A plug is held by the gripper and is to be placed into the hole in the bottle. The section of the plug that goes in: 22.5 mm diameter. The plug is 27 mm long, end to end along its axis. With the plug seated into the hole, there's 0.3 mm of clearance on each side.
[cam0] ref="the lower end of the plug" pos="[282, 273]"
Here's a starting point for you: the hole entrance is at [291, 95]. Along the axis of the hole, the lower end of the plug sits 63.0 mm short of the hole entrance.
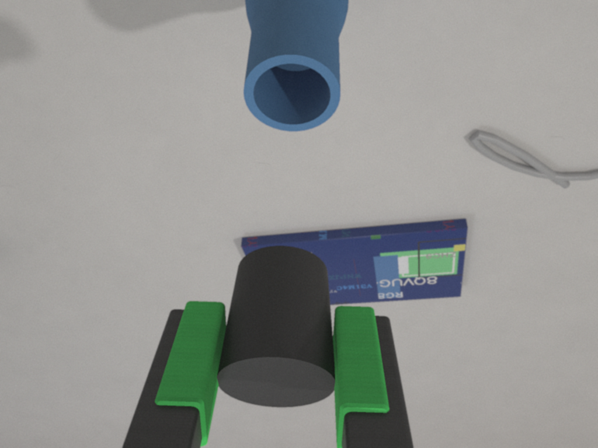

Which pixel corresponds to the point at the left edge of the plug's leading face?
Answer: [237, 270]
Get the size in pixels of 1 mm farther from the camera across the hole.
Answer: 2.6
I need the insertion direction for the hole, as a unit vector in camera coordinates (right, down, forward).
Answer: [0.03, -0.79, 0.61]
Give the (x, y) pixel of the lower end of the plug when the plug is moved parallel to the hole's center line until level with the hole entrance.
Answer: [292, 95]
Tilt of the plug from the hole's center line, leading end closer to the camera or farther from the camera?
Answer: Farther
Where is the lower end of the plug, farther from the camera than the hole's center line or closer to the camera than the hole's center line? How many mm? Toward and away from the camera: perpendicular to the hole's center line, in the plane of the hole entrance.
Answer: Closer, 0.2 mm
